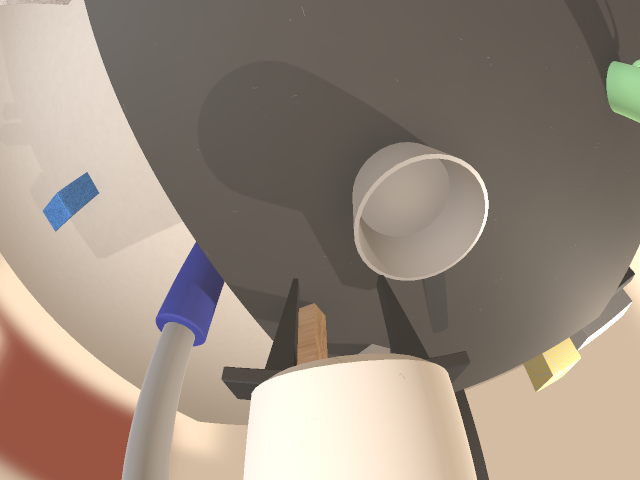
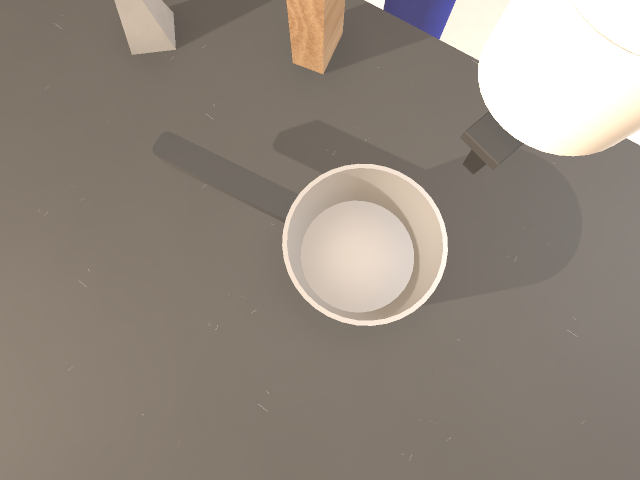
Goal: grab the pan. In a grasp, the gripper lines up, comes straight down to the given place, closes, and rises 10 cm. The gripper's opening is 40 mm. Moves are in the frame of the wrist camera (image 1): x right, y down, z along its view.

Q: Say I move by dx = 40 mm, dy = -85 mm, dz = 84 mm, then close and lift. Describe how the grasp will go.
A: It swings in the fingers, since they grip too far from its center of mass.

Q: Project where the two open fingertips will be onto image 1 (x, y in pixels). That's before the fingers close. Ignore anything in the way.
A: [353, 166] and [398, 166]
